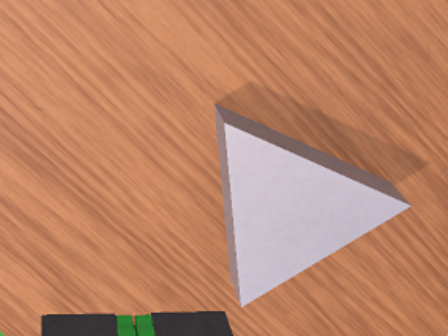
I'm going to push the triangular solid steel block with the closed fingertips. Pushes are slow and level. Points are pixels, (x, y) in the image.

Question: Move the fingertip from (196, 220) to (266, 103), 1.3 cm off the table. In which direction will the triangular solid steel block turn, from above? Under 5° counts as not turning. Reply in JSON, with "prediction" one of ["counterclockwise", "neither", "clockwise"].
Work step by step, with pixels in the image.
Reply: In the image, it goes mostly up.
The center of mass is at (285, 202). Projected to the push's height, it's at (288, 208).
The push's line passes left of the center of mass.
Pushing up, left of the center of mass, turns it clockwise.
Answer: {"prediction": "clockwise"}
